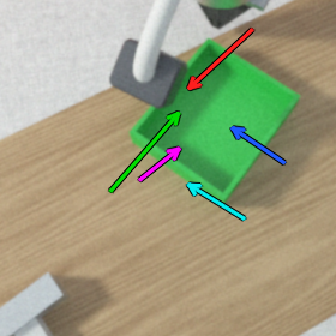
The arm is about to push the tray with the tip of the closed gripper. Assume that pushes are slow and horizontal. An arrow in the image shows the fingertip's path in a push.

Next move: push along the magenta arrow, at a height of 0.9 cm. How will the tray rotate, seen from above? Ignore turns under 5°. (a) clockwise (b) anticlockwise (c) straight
c
